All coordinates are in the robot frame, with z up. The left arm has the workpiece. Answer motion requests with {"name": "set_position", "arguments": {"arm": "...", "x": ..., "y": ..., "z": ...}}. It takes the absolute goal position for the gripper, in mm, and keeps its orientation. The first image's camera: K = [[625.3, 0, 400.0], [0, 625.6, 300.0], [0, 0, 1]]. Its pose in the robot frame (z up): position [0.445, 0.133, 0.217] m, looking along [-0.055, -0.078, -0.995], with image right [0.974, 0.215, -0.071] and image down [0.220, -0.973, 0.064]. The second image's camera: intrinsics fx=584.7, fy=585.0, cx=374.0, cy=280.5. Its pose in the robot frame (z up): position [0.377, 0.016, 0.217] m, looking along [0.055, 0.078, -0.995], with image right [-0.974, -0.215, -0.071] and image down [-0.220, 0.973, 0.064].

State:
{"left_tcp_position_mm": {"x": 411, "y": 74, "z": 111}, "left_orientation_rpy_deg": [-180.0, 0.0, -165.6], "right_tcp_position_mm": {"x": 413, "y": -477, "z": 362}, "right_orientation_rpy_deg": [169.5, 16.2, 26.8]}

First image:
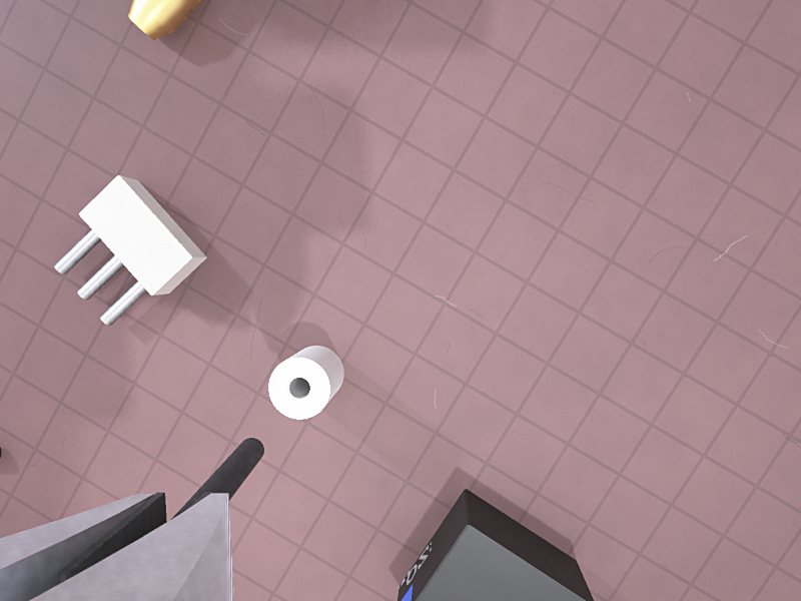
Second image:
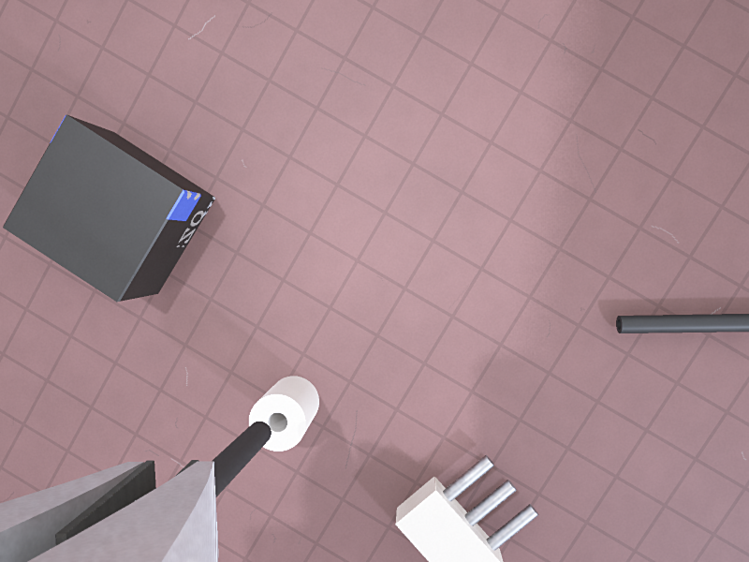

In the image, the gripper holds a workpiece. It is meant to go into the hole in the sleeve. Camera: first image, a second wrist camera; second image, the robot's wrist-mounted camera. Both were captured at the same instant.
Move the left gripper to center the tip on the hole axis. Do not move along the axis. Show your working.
Now at {"x": 411, "y": 74, "z": 111}
Move by {"x": 2, "y": 9, "z": 0}
x: 411 + 2 = 413
y: 74 + 9 = 83
z: 111 + 0 = 111
Answer: {"name": "set_position", "arguments": {"arm": "left", "x": 413, "y": 83, "z": 111}}
